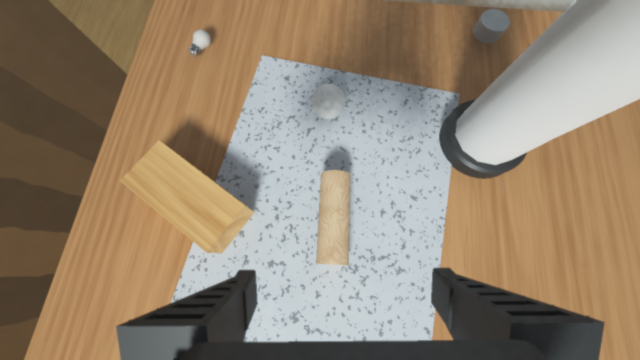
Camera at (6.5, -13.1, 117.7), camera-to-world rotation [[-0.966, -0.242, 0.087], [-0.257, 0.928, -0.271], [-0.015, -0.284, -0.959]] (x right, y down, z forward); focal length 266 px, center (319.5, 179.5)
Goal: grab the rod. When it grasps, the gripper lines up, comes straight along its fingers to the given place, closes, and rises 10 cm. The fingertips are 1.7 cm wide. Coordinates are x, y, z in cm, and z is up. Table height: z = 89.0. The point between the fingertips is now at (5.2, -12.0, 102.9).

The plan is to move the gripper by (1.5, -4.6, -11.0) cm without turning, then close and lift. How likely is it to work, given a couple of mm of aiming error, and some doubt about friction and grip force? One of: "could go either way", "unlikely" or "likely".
could go either way

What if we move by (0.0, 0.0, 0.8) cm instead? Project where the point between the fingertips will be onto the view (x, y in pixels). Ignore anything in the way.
(345, 288)

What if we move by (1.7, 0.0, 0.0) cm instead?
(311, 277)

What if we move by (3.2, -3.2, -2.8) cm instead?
(304, 217)

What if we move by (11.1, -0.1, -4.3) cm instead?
(186, 236)

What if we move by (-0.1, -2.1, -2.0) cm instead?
(351, 248)

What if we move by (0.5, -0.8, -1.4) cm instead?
(337, 267)

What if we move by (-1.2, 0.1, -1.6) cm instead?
(362, 291)

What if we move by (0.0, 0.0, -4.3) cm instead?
(339, 279)
